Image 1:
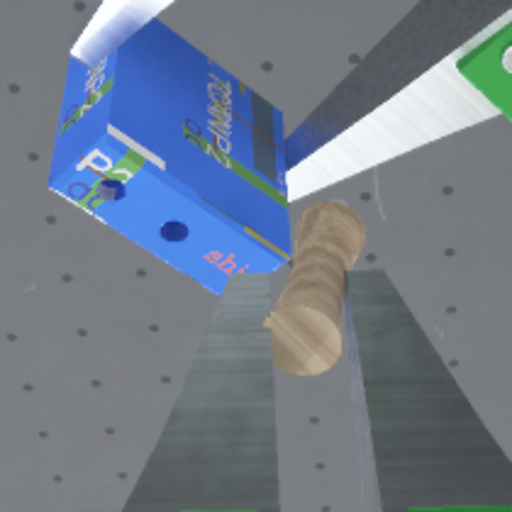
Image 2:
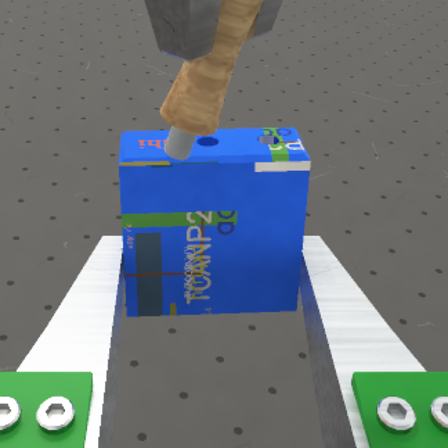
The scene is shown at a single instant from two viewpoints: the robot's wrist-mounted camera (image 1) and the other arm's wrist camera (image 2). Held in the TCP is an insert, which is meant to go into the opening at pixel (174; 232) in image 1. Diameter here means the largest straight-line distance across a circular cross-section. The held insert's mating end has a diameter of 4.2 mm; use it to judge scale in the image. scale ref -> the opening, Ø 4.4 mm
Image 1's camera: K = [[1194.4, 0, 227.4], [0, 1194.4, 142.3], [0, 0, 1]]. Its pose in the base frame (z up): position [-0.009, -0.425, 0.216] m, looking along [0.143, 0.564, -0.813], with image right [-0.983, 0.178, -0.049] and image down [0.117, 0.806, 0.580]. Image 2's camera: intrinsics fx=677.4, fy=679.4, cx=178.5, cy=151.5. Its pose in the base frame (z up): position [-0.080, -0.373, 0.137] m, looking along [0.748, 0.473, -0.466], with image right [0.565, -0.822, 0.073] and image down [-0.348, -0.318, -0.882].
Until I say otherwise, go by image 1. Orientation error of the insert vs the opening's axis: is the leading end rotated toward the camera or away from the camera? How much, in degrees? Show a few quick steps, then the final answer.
Leading end at (336,211)
30 mm back along its center line: (303,329)
If it were straight, that would be at (355,381)
The difference has a component of 42.7 px toward the camera
At about 5.66 px/mm, that's 42.7 / 5.66 = 7.5 mm
Its back end leans asin(7.5 / 30) = 14° that way, so its leading end points away from the camera
So: 14° away
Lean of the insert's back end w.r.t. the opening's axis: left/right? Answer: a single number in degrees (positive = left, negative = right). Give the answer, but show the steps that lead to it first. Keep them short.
Leading end at (336,211)
30 mm back along its center line: (303,329)
If it were straight, that would be at (355,381)
The difference has a component of 51.7 px left
At about 8.53 px/mm, that's 51.7 / 8.53 = 6.1 mm
Its back end leans asin(6.1 / 30) = 12° that way, so its leading end points right
So: 12
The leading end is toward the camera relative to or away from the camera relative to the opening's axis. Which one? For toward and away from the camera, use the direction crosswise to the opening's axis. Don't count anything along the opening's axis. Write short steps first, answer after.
Image 1: leading end at (336,211), opening at (174,232)
Image 2: leading end at (176,152), opening at (207,141)
Let g be the gap along the axis, d the offset away from image 1's camera, and s the offset to the right in image 1
s ≈ 23.7 mm
In image 1 it looks -3.8 mm out along the axis: 0.69 g + 0.72 d - 0.07 s = -3.8
In image 2 it looks -5.0 mm across the axis (right is positive): -0.76 d - 0.65 s = -5.0
Solving: g = 11.2 mm, d = -13.7 mm
So: Toward
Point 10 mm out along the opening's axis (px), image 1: (172,279)
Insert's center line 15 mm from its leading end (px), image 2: (207,69)
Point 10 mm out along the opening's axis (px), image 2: (208,95)
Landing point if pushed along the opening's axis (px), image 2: (176,212)
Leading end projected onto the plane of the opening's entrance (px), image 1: (331,159)
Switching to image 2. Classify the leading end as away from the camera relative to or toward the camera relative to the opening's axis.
Toward
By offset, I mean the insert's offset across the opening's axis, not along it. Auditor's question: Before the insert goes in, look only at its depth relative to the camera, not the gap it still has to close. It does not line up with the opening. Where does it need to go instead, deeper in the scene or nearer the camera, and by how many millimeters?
Deeper in the scene, 26.7 mm
